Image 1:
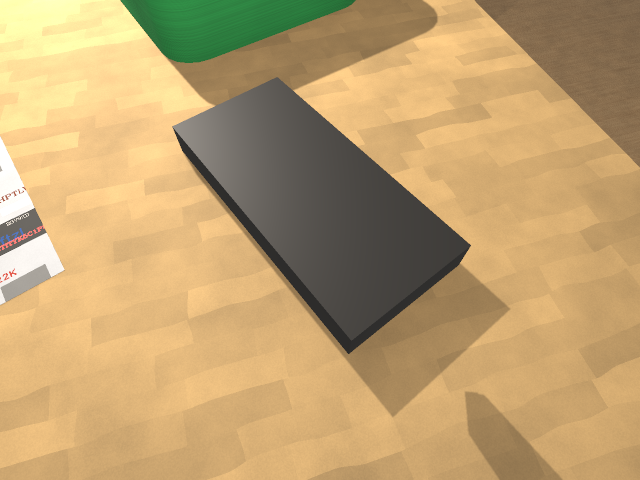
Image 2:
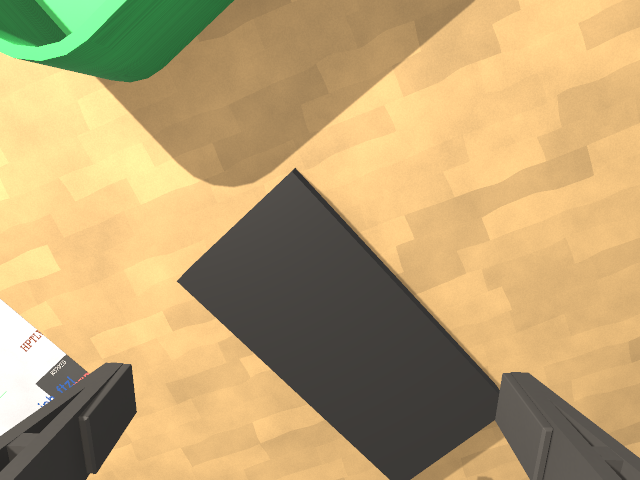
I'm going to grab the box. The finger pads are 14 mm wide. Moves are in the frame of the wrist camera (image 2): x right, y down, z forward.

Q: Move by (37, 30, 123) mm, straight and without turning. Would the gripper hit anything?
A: No

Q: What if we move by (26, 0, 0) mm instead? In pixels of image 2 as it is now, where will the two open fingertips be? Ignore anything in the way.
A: (241, 387) and (604, 396)

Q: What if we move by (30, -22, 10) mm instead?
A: (260, 294) and (592, 302)

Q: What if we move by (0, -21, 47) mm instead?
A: (193, 283) and (441, 288)

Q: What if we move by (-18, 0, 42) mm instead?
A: (139, 344) and (395, 350)

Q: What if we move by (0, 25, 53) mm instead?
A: (198, 402) and (437, 408)
